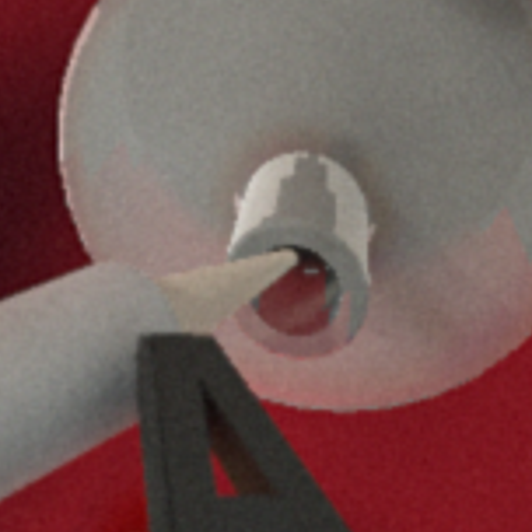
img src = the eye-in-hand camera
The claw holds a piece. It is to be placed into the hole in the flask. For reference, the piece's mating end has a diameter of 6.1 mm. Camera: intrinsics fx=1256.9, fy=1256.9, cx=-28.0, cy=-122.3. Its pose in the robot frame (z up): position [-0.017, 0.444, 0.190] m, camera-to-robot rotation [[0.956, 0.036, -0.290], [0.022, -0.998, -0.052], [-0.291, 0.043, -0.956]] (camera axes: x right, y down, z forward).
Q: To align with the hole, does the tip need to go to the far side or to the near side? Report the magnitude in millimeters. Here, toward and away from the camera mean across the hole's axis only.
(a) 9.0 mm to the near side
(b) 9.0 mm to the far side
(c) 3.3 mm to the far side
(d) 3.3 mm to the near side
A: c
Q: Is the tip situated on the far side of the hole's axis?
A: no
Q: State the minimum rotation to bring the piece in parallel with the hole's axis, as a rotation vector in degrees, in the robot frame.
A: [0, 27, 0]
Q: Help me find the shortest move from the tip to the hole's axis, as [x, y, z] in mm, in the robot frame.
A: [0.3, -3.3, 0.0]
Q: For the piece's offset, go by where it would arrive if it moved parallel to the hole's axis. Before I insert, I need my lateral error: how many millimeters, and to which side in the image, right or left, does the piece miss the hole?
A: 0.7 mm, left
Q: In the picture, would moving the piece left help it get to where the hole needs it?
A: No
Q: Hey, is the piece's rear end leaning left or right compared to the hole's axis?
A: left
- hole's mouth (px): (294, 290)
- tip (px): (289, 257)
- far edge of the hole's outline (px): (287, 335)
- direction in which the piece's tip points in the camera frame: [0.69, -0.03, 0.72]
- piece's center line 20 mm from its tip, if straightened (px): (274, 362)
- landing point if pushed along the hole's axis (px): (291, 249)
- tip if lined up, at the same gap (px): (292, 299)
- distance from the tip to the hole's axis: 3.3 mm
